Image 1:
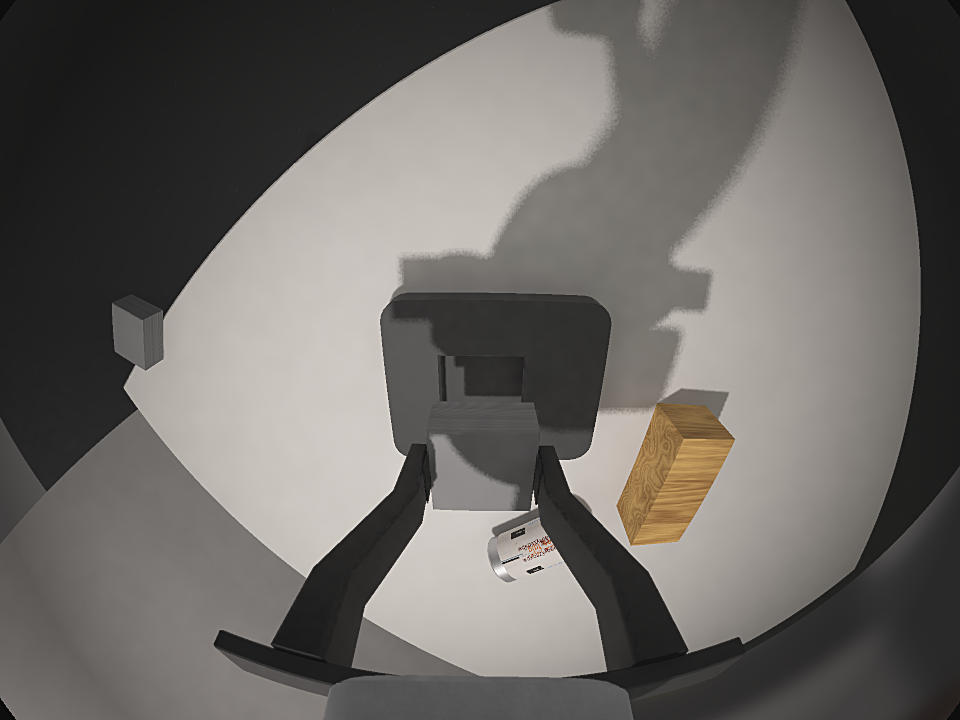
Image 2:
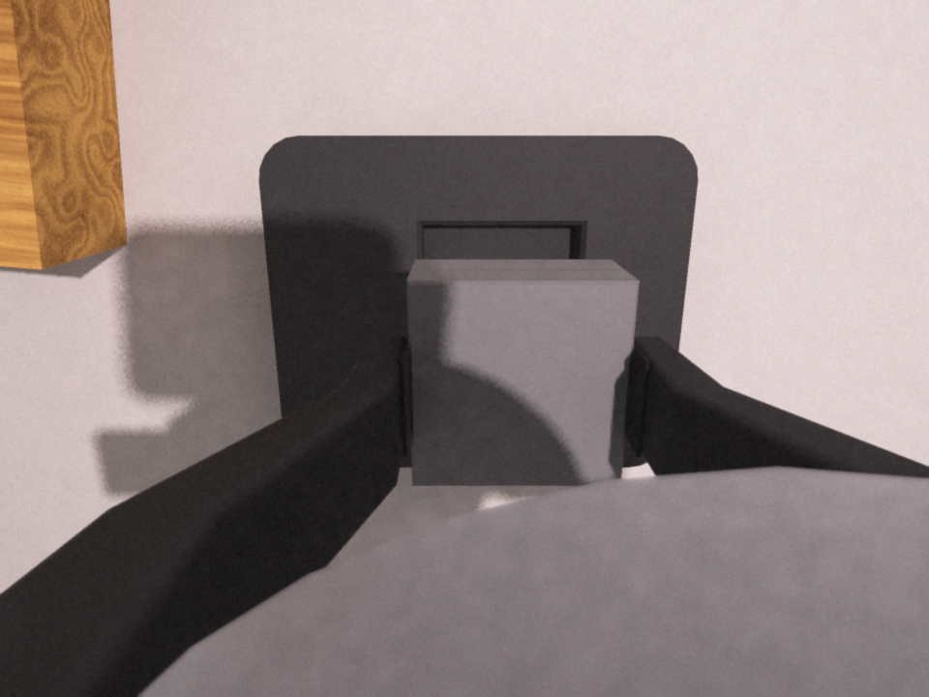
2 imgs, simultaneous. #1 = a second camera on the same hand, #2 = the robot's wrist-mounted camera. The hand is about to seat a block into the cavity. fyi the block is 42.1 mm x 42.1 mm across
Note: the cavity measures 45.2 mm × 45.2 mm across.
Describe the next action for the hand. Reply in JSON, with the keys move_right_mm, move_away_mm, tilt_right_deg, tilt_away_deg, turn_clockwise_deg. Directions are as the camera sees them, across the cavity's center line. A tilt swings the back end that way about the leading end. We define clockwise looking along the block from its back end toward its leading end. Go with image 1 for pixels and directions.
{"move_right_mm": -0.3, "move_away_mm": 0.4, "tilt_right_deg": 0, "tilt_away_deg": 0, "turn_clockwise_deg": 0}
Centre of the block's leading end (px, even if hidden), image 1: [482, 441]
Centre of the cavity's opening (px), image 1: [482, 395]
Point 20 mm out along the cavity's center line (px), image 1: [482, 414]
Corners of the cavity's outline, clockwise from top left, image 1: [440, 356], [526, 357], [521, 429], [443, 428]
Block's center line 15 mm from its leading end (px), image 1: [482, 463]
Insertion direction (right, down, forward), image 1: [0.01, -0.40, 0.91]
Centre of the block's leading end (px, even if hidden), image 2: [510, 351]
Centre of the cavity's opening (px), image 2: [500, 303]
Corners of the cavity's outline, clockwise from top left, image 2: [421, 225], [582, 225], [573, 376], [424, 376]
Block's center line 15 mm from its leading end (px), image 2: [516, 375]
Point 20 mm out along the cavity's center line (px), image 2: [505, 322]
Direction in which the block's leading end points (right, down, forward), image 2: [0.00, -0.31, 0.95]
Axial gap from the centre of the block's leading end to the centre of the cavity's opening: 43.4 mm
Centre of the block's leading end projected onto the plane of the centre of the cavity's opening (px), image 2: [499, 305]
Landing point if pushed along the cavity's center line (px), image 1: [483, 394]
